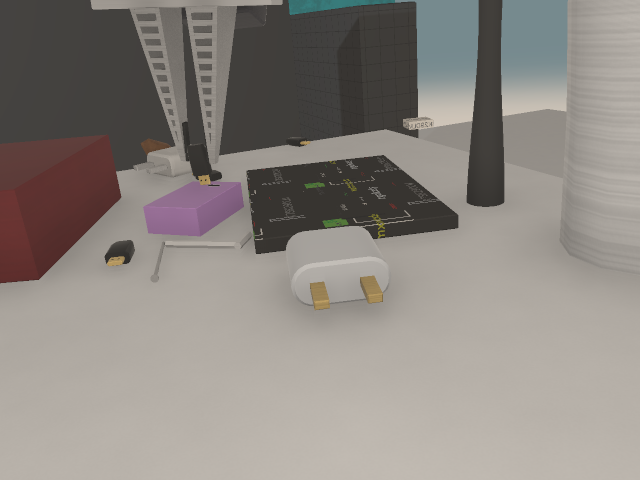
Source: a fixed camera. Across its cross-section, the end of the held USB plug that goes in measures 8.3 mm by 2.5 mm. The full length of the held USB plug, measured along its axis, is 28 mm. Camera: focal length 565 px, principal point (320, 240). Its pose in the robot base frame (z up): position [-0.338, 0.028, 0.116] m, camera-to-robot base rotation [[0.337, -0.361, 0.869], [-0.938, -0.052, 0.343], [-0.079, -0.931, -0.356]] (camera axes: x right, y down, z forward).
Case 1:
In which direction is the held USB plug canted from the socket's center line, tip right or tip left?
right
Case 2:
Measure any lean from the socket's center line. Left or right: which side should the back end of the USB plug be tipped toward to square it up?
Right
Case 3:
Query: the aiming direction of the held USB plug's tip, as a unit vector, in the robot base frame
[-0.01, -0.12, -0.99]
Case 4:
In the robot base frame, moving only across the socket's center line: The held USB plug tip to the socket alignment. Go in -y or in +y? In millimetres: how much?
7 mm -y
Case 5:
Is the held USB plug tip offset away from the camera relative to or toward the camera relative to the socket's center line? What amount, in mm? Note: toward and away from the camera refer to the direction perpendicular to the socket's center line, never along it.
Hard to tell from this view: probably between 6 mm toward and 6 mm away. A closer look or another angle would help.
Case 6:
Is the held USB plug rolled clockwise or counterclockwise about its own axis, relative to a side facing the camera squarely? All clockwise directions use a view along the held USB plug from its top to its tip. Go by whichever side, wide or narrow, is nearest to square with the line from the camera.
clockwise
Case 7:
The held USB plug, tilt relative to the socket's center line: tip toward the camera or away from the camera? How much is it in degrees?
4° toward
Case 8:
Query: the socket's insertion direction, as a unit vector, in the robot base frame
[0.00, 0.00, -1.00]
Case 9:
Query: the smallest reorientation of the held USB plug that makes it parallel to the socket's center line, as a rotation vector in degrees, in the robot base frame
[7, 0, 0]
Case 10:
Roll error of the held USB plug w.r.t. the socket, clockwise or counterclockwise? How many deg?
Hard to tell from this view: probably between 28° clockwise and 11° counterclockwise. I'd look again from closer, or from another side.
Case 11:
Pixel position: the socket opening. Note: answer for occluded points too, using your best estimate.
(214, 185)
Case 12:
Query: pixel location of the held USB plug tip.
(205, 184)
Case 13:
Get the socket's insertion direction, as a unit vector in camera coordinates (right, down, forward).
[0.08, 0.93, 0.36]
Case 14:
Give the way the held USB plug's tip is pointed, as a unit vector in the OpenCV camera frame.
[0.19, 0.93, 0.31]
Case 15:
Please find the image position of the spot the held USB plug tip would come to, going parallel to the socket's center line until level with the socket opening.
(205, 185)
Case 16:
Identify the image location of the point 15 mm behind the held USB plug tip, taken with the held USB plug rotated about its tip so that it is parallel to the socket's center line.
(202, 163)
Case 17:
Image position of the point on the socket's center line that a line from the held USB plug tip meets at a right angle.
(214, 184)
